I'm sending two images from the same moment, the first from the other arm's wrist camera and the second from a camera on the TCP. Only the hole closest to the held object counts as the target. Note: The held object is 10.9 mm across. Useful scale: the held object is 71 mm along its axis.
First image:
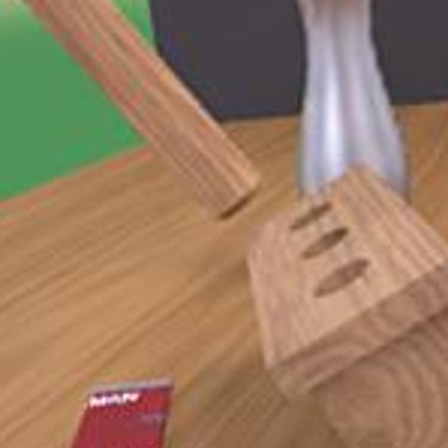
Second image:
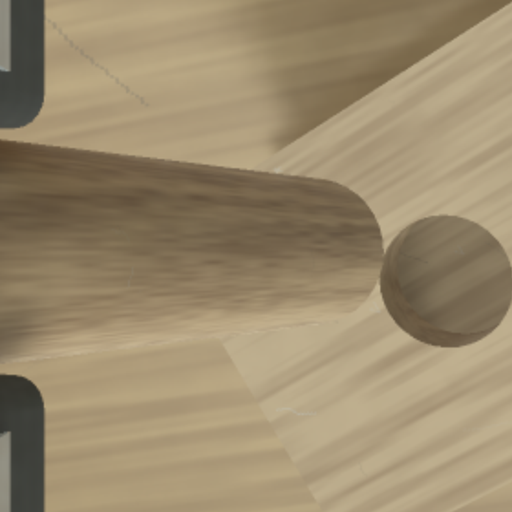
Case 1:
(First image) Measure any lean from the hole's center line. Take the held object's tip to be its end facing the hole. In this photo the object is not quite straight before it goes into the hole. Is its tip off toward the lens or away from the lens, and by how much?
Toward the lens, 4°
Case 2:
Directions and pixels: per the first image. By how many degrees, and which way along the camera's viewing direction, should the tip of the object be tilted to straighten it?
4° away from the camera
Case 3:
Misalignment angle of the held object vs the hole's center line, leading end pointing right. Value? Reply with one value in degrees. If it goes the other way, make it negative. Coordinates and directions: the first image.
+8
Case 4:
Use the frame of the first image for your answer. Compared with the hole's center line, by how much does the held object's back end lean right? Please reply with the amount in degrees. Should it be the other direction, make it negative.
-8
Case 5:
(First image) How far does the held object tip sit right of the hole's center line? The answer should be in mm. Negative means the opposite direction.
-7
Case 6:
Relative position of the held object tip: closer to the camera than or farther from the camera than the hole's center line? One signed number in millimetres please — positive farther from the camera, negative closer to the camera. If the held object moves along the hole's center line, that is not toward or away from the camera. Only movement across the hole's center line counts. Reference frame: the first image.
-1
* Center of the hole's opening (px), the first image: (341, 277)
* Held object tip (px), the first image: (242, 204)
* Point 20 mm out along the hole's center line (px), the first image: (281, 184)
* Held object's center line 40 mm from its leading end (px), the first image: (86, 23)
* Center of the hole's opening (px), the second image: (445, 281)
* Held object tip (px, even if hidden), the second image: (318, 251)
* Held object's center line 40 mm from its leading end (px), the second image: (98, 251)
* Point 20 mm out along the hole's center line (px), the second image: (386, 325)
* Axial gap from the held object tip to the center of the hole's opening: 21 mm
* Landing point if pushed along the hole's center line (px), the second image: (387, 215)
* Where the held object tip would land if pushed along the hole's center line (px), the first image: (306, 301)
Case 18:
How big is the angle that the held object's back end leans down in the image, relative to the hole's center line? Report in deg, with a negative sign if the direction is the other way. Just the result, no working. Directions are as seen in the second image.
-8
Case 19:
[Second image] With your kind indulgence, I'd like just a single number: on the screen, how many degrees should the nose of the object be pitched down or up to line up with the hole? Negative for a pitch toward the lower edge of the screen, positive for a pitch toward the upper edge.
+8°
